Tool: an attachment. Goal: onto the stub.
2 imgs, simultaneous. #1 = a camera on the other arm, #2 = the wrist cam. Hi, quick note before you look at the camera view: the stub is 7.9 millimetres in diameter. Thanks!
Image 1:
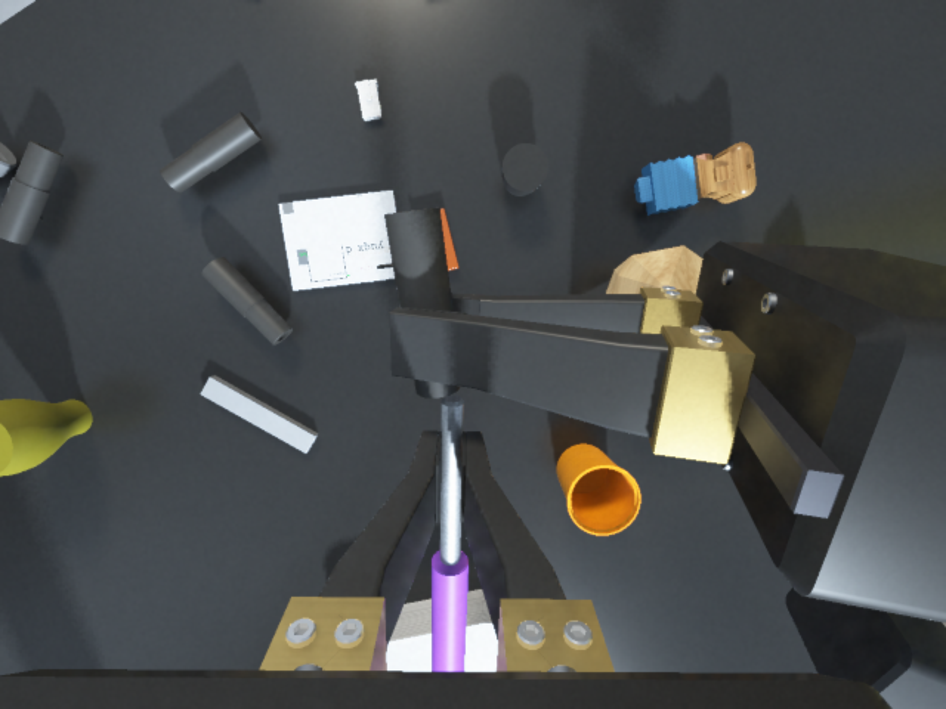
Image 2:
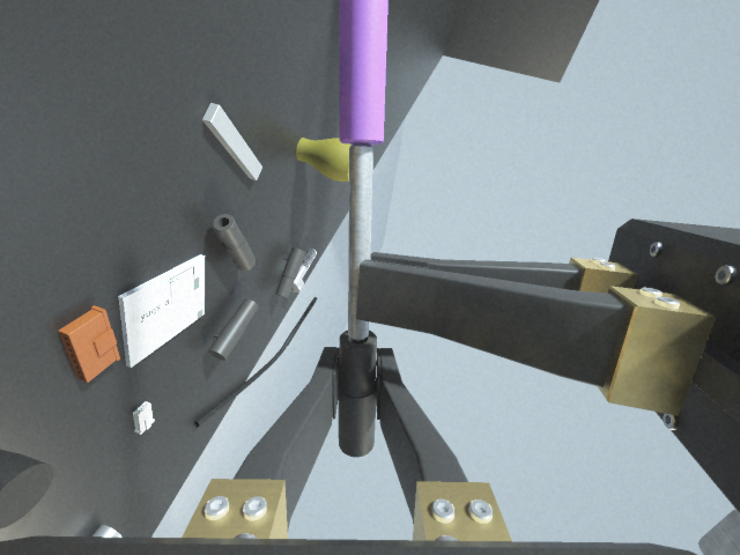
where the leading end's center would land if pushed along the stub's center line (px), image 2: x=358, y=331
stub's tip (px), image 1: x=452, y=398
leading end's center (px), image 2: x=358, y=337
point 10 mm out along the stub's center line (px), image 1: x=453, y=371
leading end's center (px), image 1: x=438, y=389
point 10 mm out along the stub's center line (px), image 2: x=357, y=360
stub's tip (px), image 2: x=358, y=337

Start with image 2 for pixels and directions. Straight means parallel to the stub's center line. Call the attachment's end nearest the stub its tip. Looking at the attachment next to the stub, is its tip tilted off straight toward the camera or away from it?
Its tip is tilted off toward the camera.

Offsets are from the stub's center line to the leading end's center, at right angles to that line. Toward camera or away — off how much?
5 mm away from the camera.

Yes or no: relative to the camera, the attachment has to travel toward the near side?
Yes
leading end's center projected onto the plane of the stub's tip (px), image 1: x=438, y=396
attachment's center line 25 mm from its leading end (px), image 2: x=357, y=387
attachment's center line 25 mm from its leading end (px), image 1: x=427, y=317

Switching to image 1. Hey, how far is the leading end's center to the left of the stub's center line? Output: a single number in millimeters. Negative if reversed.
5

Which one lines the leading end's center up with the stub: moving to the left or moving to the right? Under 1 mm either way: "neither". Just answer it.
right
